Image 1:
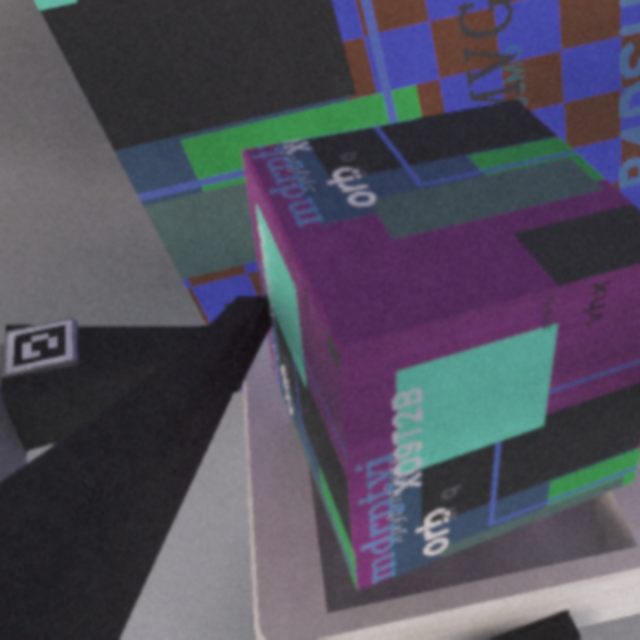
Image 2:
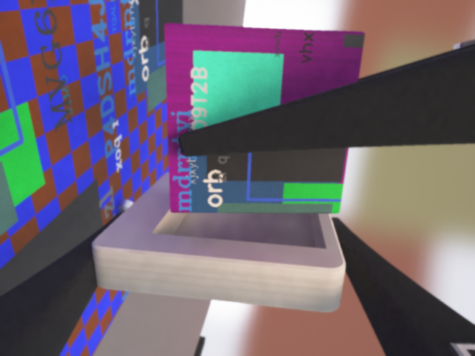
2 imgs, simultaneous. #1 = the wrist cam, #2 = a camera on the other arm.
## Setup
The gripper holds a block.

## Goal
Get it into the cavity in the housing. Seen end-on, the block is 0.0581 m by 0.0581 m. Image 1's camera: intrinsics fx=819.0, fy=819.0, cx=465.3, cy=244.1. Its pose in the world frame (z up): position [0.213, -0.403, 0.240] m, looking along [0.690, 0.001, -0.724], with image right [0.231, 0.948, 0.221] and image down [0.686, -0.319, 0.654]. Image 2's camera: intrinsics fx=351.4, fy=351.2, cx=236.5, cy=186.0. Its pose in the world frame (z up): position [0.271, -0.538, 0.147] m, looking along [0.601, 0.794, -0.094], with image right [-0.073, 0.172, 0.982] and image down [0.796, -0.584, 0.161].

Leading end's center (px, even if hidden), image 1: x=442, y=425
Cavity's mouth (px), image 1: x=451, y=452
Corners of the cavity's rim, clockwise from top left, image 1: x=297, y=375, x=540, y=339, x=637, y=546, x=327, y=613
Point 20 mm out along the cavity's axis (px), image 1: x=454, y=390
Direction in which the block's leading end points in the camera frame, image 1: [-0.04, 0.80, 0.59]
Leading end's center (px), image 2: x=248, y=185
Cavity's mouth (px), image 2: x=245, y=207
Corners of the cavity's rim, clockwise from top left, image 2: x=192, y=180, x=312, y=188, x=326, y=248, x=151, y=233
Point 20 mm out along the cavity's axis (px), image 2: x=247, y=162
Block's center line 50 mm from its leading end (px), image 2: x=254, y=58
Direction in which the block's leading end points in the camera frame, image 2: [-0.03, 0.94, 0.33]
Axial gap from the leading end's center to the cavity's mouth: 10.9 mm
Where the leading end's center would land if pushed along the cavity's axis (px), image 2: x=247, y=209
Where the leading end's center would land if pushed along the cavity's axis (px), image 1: x=441, y=458
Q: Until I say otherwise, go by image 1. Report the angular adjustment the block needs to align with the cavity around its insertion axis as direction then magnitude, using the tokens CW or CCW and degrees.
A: CW 11
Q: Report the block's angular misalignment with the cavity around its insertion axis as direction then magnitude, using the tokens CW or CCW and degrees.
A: CCW 11
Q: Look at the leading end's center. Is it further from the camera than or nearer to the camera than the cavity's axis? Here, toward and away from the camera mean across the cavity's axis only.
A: Nearer
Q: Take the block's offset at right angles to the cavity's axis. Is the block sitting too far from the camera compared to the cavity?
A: No
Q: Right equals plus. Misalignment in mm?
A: -2.2 mm
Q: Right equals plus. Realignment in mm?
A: 2.2 mm
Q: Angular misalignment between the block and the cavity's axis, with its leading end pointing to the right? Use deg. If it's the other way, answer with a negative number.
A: 0
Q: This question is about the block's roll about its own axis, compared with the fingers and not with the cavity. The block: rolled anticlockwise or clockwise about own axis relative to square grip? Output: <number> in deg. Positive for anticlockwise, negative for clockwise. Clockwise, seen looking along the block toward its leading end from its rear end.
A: 26
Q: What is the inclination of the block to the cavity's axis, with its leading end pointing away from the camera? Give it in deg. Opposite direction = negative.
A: 0
